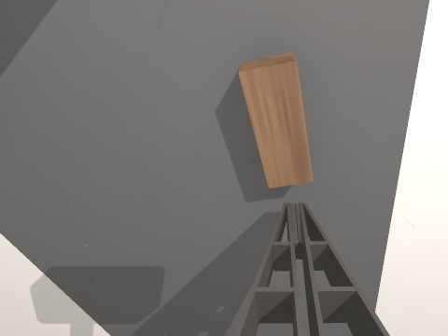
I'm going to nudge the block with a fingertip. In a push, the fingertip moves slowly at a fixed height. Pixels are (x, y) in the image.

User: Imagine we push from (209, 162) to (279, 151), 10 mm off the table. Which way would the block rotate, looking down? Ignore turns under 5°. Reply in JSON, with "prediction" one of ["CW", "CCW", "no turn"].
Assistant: {"prediction": "CCW"}
